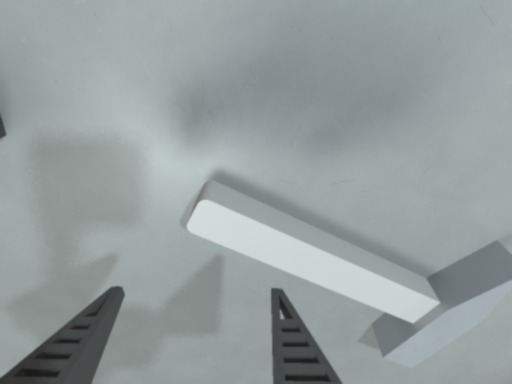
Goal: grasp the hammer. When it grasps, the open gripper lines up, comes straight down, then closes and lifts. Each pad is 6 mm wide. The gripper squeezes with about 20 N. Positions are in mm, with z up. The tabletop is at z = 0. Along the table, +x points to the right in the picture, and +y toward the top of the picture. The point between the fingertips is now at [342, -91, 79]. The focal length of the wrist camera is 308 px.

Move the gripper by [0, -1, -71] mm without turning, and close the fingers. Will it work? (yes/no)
no
